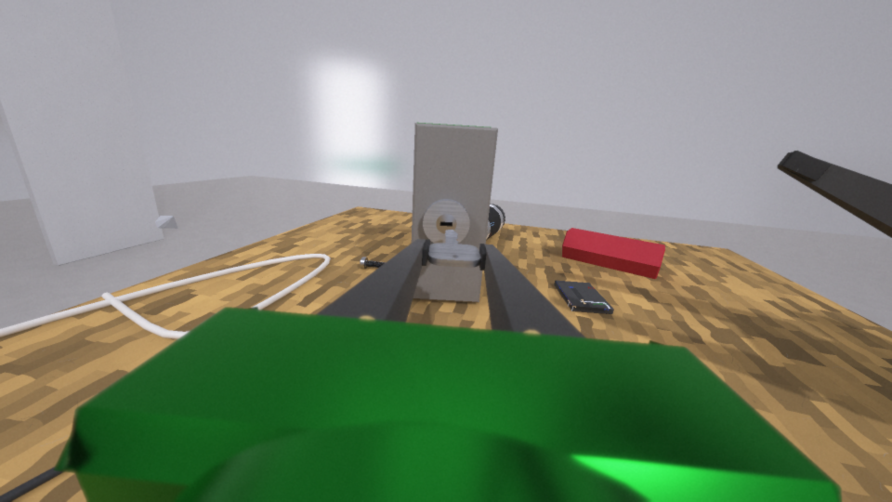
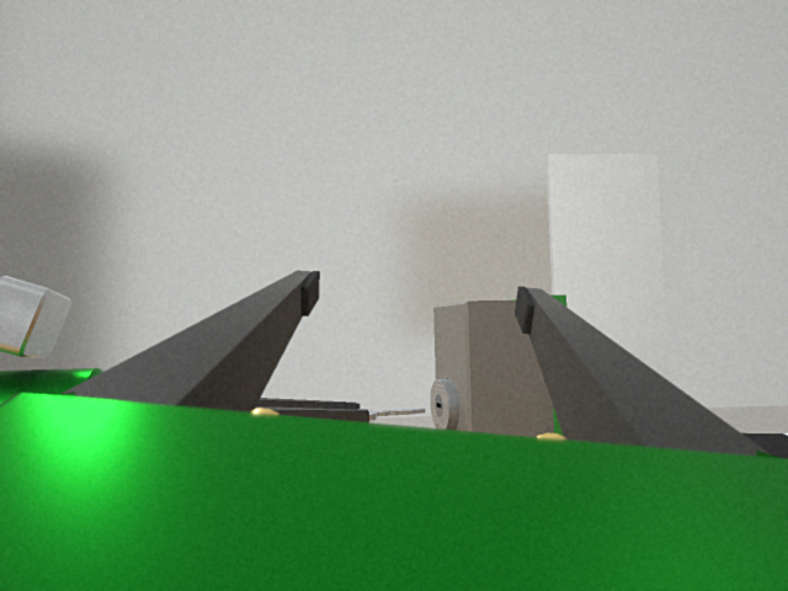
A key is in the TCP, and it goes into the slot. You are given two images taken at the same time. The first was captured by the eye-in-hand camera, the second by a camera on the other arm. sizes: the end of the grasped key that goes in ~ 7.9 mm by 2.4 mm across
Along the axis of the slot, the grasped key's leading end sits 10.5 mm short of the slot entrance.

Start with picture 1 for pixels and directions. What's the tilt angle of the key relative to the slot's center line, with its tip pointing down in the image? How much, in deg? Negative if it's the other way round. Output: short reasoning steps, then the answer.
Tip at [451, 231]
50 mm back along its center line: [454, 257]
If it were straight, that would be at [454, 257]
The difference has a component of 0.0 px down in the image
At about 1.88 px/mm, that's 0.0 / 1.88 = 0.0 mm
Its tail end leans asin(0.0 / 50) = 0° that way
Answer: 0
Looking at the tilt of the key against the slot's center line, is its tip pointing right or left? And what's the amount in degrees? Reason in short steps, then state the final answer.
Tip at [451, 231]
50 mm back along its center line: [454, 257]
If it were straight, that would be at [454, 257]
The difference has a component of 0.0 px right
At about 2.0 px/mm, that's 0.0 / 2.0 = 0.0 mm
Its tail end leans asin(0.0 / 50) = 0° that way
Answer: 0 degrees
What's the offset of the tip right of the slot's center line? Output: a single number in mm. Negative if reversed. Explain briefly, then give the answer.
Tip at [451, 231], slot at [446, 224]
Gap along the axis ≈ 10.5 mm
Pushed straight in, it lands at [450, 227]
Its miss has a component of 4.7 px right
Scale that way ≈ 1.48 px/mm
Offset = 4.7 / 1.48 = 3.2 mm
Answer: 3.2
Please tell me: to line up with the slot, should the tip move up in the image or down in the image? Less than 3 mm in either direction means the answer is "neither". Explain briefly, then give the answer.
Tip at [451, 231], slot at [446, 224]
Gap along the axis ≈ 10.5 mm
Pushed straight in, it lands at [450, 227]
Its miss has a component of 3.2 px down in the image
Scale that way ≈ 1.44 px/mm
Offset = 3.2 / 1.44 = 2.2 mm
Answer: neither
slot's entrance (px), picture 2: [439, 405]
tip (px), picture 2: [424, 410]
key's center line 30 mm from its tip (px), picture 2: [376, 413]
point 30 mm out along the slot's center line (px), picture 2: [392, 408]
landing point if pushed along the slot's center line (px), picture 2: [441, 409]
